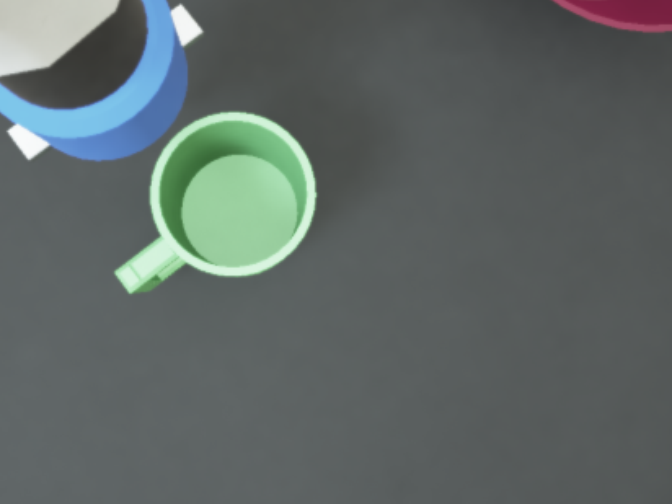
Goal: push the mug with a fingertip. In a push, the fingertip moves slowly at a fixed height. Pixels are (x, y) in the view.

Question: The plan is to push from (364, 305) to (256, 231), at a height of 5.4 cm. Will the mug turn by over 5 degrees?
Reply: No
